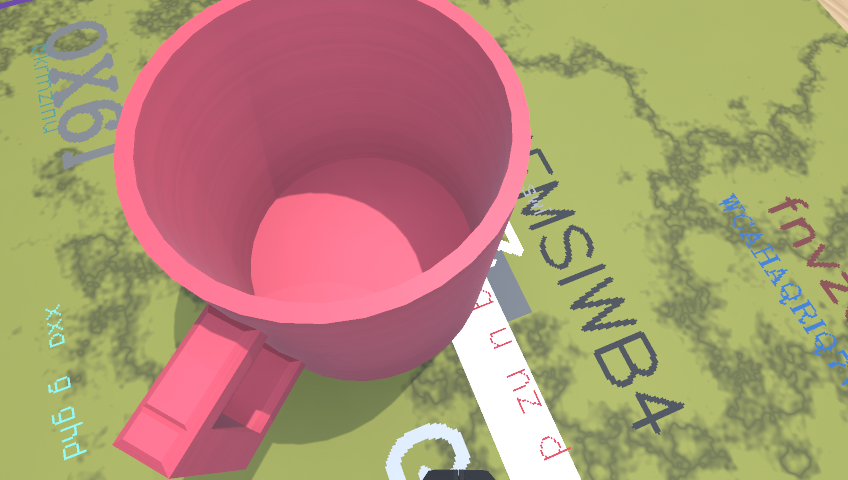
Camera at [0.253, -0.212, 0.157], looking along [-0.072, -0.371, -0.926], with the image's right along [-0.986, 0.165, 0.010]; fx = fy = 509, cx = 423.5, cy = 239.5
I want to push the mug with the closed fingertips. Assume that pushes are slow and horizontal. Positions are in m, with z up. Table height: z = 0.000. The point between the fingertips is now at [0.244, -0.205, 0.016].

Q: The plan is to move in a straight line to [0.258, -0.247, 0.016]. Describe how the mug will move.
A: It slides along with almost no turn.

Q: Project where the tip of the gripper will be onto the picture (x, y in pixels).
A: [381, 320]

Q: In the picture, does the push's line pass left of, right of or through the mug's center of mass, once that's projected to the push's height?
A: Through it
